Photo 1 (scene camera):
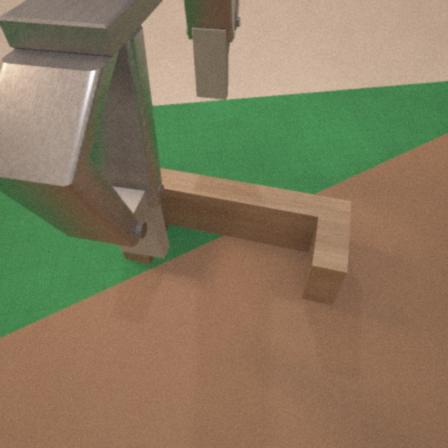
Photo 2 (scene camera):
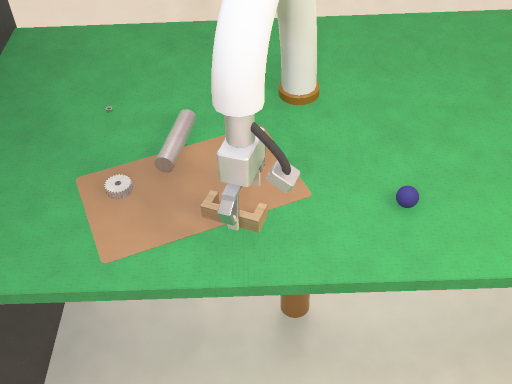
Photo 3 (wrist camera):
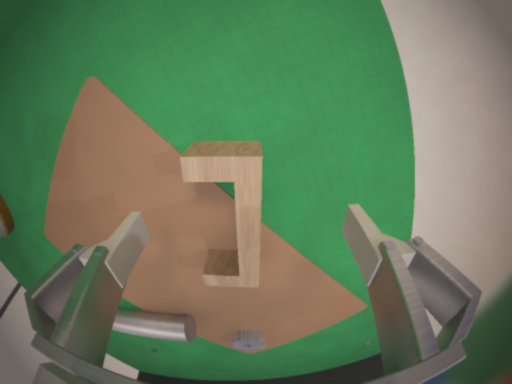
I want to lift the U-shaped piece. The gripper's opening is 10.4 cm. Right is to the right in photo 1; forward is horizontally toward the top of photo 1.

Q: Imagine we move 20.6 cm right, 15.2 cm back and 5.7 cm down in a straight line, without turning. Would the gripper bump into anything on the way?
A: Yes
